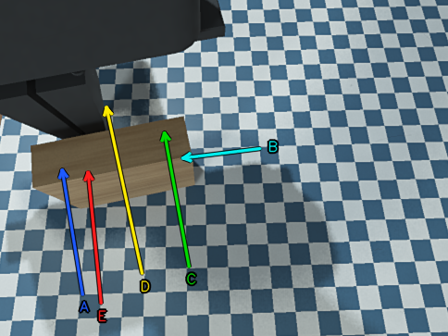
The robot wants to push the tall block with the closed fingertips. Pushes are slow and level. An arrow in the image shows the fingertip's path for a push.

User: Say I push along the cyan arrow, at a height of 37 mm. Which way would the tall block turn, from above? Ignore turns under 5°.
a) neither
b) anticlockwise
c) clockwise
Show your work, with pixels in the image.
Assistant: The push goes from [259, 148] to [183, 158].
In the image, it goes mostly left.
The center of mass is at [125, 168]. Projected to the push's height, it's at [122, 164].
The push's line passes through the center of mass.
Pushing left, through the center of mass, slides it with almost no turn.
Answer: a
